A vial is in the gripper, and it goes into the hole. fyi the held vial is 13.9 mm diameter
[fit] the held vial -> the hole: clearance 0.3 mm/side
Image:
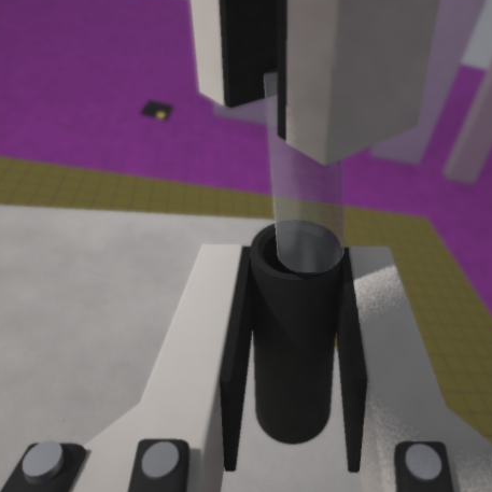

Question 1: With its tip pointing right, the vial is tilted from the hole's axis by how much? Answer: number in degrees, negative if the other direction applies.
4

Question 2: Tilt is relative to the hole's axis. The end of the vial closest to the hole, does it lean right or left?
It leans right.

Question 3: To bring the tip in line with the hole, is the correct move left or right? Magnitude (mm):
Left, 3.2 mm

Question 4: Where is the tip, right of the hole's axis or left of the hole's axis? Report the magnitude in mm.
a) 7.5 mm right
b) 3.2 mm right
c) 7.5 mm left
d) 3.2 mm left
b

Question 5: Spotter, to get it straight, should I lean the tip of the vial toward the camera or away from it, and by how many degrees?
Away from the camera, 4°

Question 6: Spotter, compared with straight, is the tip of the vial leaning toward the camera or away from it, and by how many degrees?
Toward the camera, 4°

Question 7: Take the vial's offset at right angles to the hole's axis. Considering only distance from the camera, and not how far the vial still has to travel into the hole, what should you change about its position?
Move it farther from the camera

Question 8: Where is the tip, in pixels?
[310, 254]

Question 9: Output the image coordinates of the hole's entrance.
[295, 247]

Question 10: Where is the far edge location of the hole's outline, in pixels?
[296, 226]

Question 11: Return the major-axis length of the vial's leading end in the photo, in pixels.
60 px

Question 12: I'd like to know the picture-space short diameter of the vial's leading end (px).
37 px

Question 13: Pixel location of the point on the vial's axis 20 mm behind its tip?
[306, 168]

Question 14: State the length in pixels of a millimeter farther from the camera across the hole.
3.0

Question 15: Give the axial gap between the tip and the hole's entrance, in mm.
1.7 mm

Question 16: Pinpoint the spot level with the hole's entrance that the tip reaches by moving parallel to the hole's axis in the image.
[310, 261]

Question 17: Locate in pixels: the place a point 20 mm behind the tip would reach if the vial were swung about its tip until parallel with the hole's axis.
[313, 172]
